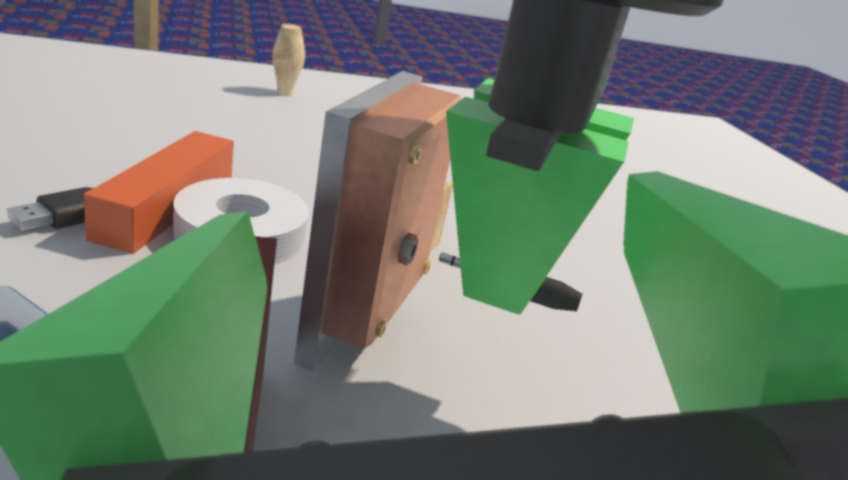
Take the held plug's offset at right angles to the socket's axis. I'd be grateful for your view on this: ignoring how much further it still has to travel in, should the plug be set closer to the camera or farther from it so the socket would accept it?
closer
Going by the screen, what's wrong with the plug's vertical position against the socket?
It's high
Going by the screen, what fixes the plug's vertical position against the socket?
Bring it lower
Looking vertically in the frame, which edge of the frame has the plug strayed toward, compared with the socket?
The top edge
